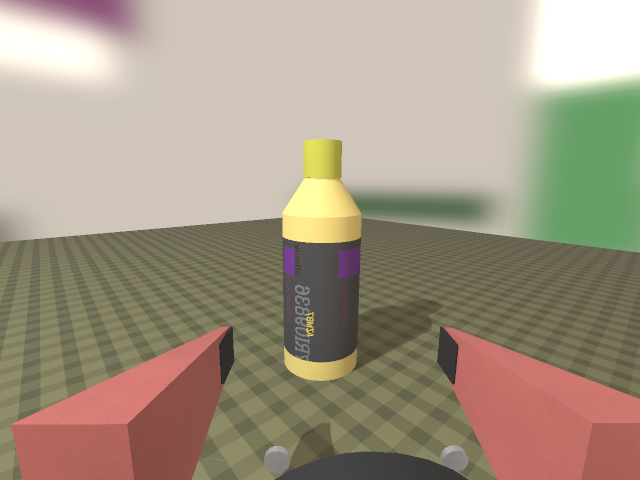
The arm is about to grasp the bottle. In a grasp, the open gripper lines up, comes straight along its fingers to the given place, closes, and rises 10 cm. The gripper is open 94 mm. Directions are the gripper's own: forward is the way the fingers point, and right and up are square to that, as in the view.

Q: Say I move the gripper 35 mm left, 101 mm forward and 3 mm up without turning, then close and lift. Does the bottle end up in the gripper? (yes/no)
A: no

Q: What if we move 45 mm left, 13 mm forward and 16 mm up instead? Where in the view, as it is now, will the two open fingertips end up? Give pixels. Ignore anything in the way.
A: (146, 299) and (340, 299)

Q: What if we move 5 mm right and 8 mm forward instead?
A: (248, 335) and (441, 335)

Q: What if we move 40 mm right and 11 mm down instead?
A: (320, 365) and (520, 365)

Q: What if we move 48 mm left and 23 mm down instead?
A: (132, 388) and (333, 388)

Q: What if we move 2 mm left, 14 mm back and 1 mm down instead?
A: (219, 364) and (447, 364)

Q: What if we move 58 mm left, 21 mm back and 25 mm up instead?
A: (58, 310) and (311, 310)

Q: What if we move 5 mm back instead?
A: (230, 349) and (442, 350)

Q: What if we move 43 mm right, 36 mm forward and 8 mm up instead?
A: (324, 297) and (488, 297)
